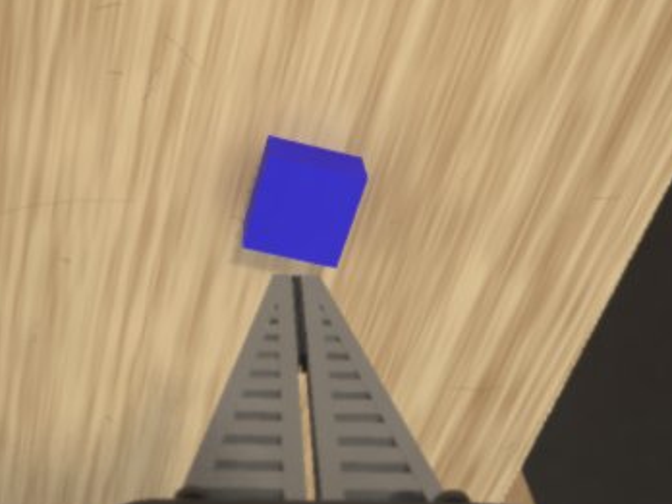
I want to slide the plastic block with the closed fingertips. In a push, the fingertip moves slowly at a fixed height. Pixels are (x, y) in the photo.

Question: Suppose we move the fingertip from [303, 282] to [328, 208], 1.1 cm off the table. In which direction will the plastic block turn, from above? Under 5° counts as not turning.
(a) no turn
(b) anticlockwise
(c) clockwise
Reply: b
